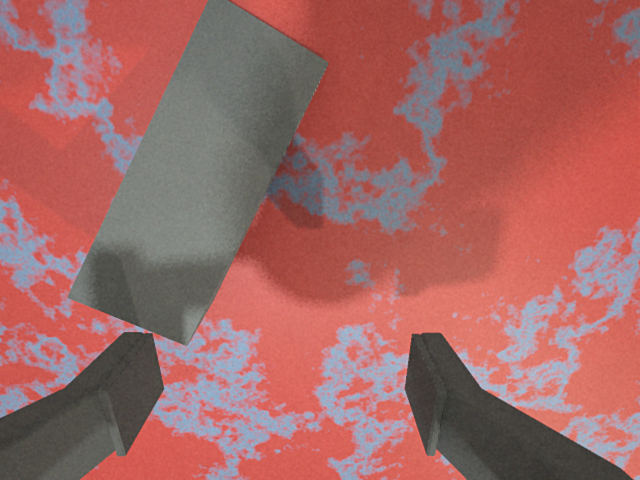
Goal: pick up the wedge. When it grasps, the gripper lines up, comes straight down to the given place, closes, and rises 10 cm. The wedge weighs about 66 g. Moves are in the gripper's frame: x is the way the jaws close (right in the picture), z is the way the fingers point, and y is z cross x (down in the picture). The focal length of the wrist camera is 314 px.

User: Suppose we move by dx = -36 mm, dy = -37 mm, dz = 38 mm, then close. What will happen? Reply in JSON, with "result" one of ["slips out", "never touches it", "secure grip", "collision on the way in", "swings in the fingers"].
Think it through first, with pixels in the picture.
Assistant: Open fingertips: (94, 213) and (296, 214)
Their height above the table: 5 mm
Way in: clear.
The fingers overlap it by 23 mm from their tips.
Width at the pads: 56 mm
Once gripped, the pads press on it about 10° from head-on.
Weight: about 66 g
Center of mass: (190, 211), 4 mm horizontally from the middle of where it's gripped
The pads can hold that.
Answer: {"result": "secure grip"}

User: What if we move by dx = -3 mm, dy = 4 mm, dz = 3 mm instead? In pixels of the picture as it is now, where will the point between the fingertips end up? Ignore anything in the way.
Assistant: (277, 363)

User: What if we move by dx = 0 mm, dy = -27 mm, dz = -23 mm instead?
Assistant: (269, 335)
